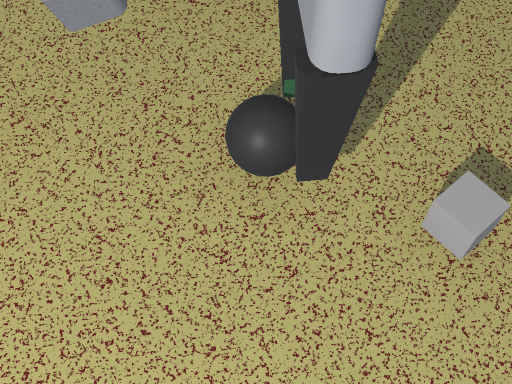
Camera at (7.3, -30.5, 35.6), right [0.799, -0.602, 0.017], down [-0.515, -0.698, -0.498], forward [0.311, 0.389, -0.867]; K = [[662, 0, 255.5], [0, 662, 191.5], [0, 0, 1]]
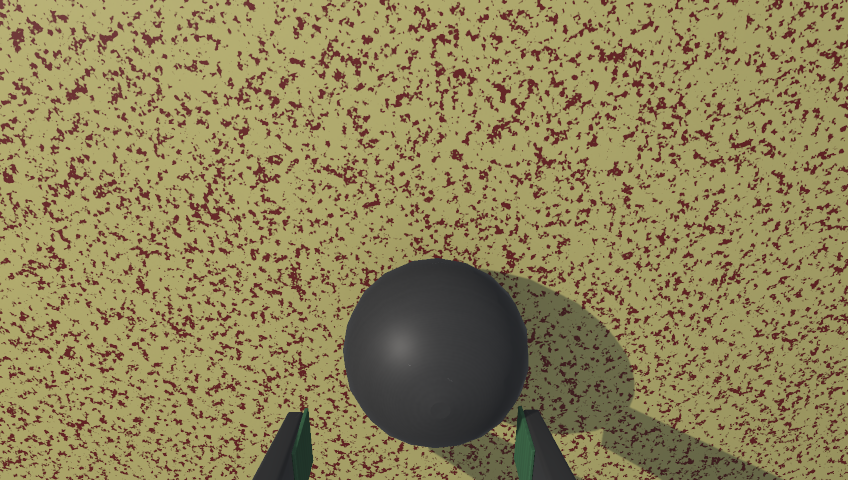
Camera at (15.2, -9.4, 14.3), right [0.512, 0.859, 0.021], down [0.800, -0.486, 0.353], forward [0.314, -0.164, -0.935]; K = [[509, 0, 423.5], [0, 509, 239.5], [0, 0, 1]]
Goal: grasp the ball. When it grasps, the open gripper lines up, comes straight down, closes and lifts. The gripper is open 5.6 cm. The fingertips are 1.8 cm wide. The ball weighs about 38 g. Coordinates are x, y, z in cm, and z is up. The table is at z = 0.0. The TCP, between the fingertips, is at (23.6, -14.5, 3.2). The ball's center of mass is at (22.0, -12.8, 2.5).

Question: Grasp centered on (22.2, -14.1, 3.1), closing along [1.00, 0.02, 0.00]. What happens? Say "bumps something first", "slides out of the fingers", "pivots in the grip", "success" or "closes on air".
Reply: success
